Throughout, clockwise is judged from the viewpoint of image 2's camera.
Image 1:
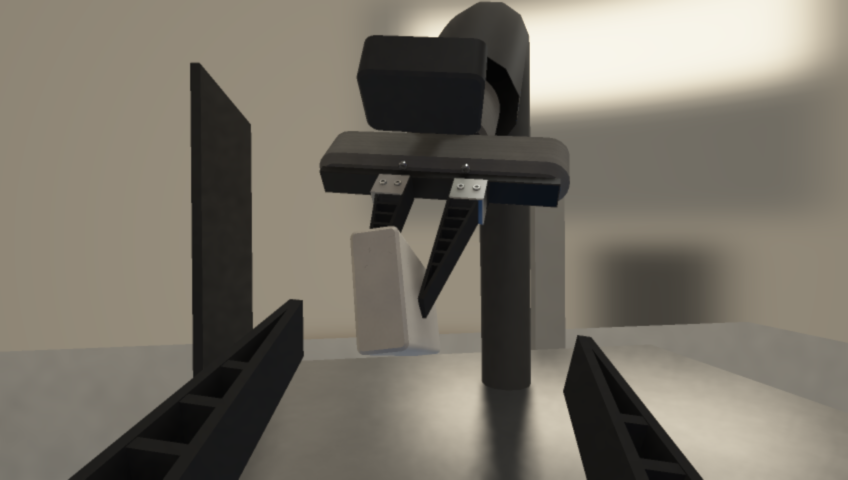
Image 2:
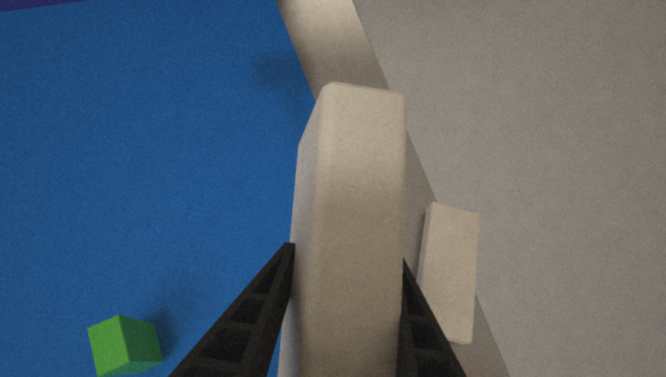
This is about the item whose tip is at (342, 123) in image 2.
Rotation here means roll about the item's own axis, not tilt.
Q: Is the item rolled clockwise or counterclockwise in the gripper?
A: clockwise

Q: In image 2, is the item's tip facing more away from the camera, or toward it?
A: away

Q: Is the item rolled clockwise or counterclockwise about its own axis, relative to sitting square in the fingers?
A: clockwise
